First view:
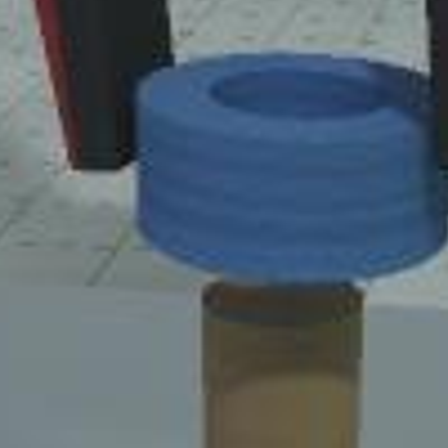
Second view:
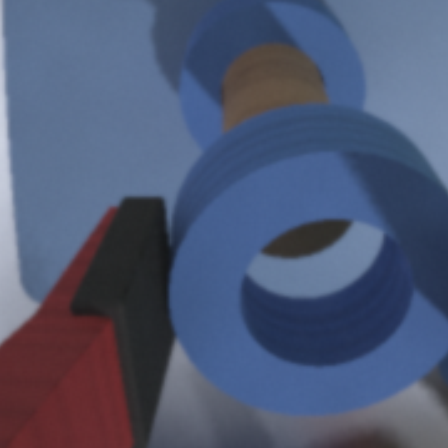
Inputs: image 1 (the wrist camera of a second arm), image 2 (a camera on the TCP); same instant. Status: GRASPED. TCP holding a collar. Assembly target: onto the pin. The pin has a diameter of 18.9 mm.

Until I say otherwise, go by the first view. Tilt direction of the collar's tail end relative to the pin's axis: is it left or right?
right

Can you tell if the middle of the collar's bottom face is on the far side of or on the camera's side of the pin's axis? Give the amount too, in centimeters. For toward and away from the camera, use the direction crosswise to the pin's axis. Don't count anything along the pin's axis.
0.10 cm to the camera's side

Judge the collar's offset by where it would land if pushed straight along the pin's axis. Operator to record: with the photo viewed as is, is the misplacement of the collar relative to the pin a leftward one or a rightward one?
Rightward

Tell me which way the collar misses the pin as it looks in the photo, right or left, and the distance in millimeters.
Right, 1.2 millimeters
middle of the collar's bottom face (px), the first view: (292, 226)
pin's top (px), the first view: (282, 296)
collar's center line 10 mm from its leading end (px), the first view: (296, 140)
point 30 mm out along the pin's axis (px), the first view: (283, 35)
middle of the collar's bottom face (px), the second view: (309, 233)
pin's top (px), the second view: (292, 199)
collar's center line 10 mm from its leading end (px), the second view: (320, 273)
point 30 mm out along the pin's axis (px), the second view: (315, 324)
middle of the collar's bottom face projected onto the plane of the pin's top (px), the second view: (302, 202)
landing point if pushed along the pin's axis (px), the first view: (292, 300)

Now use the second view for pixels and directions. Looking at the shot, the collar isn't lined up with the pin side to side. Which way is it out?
Right

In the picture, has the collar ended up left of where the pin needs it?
No
